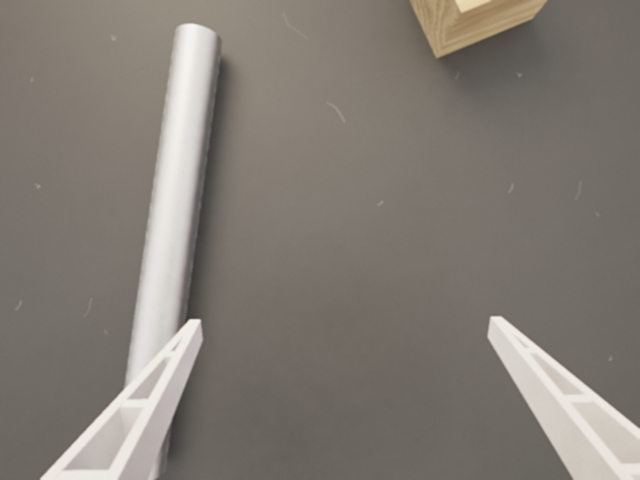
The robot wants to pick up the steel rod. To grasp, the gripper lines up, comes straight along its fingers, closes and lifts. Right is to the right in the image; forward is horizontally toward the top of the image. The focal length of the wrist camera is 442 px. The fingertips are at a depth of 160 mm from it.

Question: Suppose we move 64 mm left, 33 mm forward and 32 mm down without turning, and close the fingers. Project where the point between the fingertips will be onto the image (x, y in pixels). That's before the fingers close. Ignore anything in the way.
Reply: (193, 244)

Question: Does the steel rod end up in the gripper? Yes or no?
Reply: Yes

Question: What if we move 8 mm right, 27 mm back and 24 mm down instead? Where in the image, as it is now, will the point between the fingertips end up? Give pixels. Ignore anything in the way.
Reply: (361, 387)

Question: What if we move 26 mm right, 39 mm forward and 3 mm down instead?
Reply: (413, 223)

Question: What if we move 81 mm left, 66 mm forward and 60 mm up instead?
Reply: (18, 76)
